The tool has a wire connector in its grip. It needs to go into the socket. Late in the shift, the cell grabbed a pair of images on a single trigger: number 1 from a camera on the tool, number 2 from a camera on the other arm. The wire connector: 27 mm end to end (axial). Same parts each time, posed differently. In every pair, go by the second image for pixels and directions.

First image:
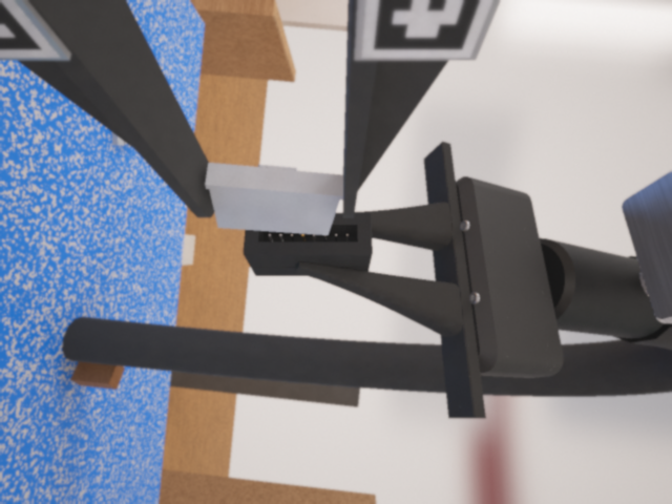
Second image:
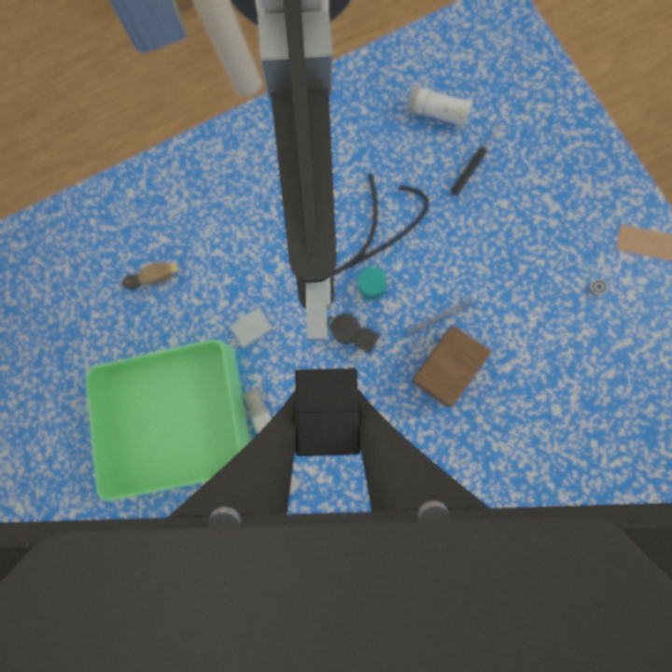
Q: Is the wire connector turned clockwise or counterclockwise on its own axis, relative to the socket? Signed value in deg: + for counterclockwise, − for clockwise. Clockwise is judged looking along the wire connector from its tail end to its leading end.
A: 0

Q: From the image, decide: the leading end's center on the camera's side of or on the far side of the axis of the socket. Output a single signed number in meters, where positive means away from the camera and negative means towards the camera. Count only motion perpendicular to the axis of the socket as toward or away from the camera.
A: 0.0105

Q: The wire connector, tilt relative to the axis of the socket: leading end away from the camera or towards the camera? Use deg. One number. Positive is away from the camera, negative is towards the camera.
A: 9

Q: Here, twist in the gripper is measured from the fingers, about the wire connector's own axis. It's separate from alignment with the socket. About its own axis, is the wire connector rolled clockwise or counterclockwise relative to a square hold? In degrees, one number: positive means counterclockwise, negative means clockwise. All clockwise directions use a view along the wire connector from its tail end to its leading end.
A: 0
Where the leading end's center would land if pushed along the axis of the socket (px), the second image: [318, 377]
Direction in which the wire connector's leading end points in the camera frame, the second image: [0.01, 1.00, -0.02]
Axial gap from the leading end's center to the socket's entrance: 0.0141 m

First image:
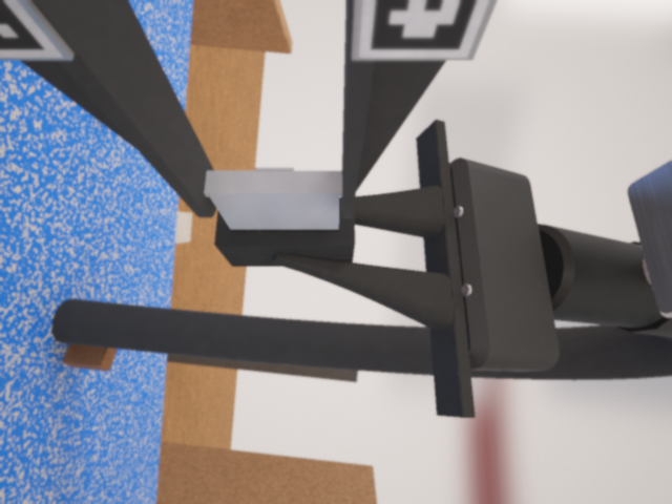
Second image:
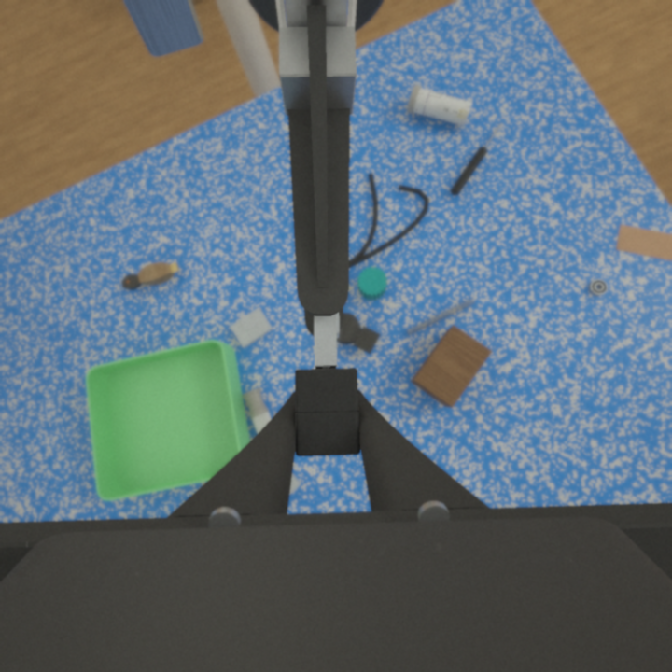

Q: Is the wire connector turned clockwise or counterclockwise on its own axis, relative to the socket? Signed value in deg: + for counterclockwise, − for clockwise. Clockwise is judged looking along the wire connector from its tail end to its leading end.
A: 0

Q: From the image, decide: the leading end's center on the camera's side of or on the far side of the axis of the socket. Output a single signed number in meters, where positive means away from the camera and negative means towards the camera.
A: 0.0000

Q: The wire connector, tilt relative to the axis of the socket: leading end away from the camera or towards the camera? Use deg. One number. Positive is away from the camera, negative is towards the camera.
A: 0

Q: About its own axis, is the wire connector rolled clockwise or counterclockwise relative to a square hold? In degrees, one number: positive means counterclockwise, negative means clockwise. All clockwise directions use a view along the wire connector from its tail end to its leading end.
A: 0
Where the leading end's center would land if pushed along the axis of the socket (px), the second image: [326, 374]
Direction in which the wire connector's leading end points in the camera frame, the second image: [0.03, 0.98, -0.18]
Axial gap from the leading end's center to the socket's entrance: 0.0012 m

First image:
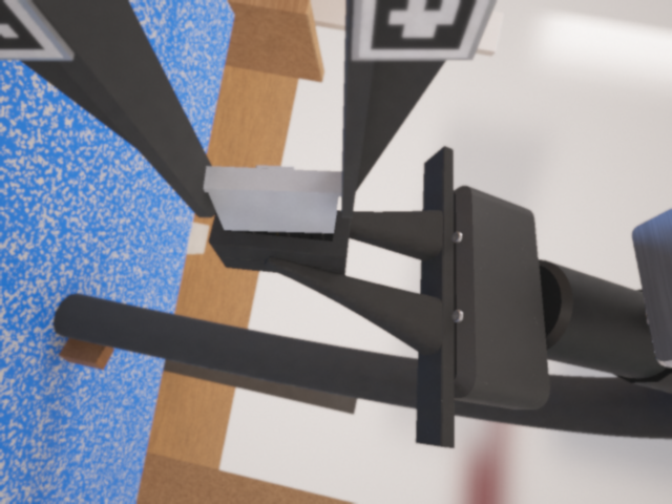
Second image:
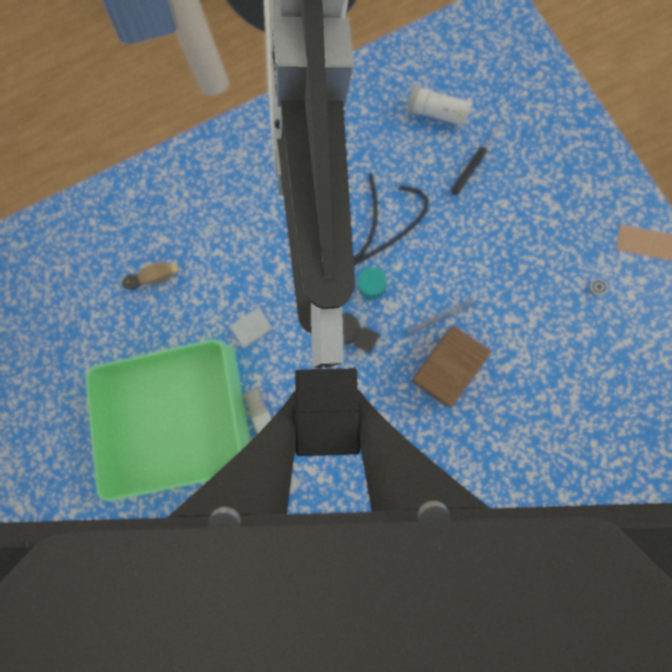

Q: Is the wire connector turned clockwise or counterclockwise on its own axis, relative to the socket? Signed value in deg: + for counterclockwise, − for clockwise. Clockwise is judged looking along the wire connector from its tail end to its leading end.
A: 6

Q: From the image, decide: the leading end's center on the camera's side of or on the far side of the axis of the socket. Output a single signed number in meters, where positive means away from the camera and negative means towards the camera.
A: -0.0001

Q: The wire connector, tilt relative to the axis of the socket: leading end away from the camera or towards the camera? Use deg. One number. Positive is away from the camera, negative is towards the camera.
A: 3

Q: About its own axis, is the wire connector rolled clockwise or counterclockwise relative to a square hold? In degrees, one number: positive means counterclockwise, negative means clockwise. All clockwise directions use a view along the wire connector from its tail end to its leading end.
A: 0
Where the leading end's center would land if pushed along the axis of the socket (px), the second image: [326, 374]
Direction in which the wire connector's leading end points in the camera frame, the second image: [0.02, 0.99, -0.12]
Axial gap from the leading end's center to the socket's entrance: 0.0030 m

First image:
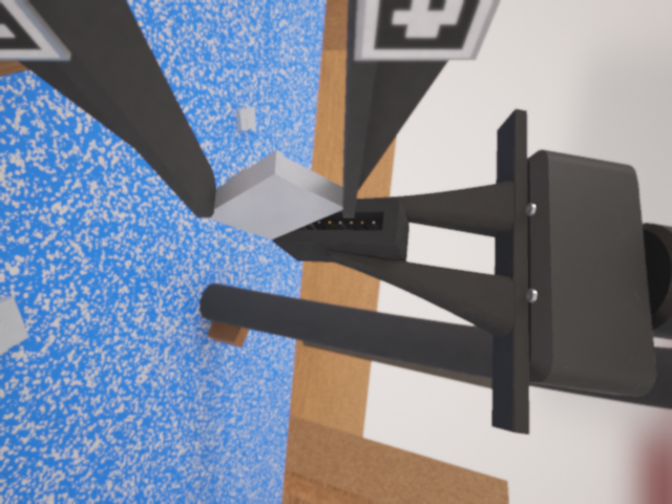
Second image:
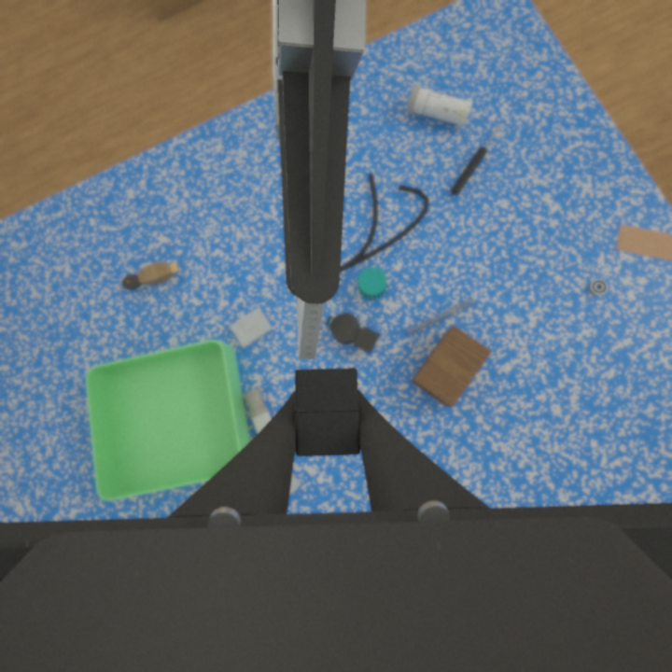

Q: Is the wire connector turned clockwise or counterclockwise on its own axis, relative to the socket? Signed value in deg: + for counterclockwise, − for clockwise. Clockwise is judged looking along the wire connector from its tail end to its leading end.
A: 8

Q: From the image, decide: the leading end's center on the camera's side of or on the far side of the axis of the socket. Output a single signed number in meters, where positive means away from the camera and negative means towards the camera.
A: 0.0039

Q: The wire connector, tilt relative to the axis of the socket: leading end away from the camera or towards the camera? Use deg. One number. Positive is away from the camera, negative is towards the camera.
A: -27

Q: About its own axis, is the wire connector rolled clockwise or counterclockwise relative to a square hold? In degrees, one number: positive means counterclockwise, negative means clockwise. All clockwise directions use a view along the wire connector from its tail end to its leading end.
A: -1
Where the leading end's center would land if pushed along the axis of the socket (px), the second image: [311, 376]
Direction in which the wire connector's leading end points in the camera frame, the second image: [0.07, 0.80, -0.60]
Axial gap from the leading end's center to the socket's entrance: 0.0160 m
